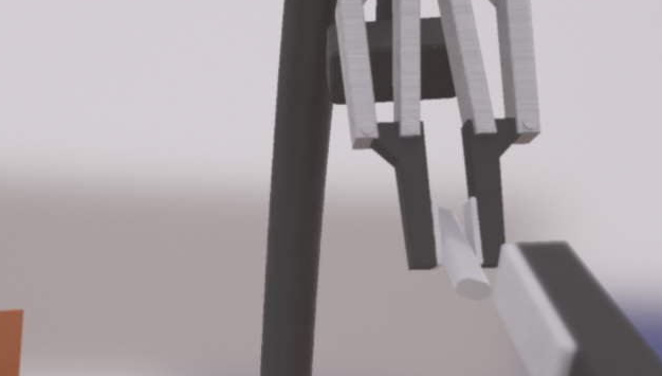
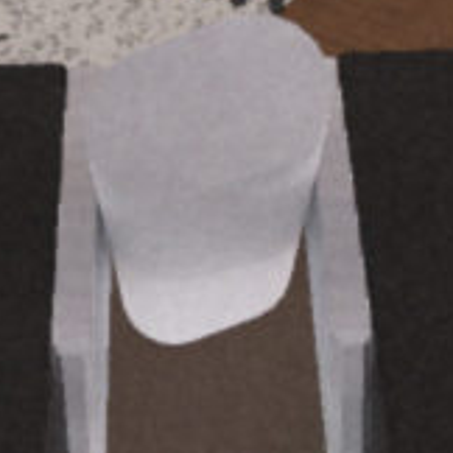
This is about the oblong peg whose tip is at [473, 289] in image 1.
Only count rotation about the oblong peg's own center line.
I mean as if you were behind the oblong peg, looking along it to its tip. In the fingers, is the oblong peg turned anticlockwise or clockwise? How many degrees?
19 degrees anticlockwise
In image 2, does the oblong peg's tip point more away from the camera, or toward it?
away
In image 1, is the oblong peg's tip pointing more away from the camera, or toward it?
toward
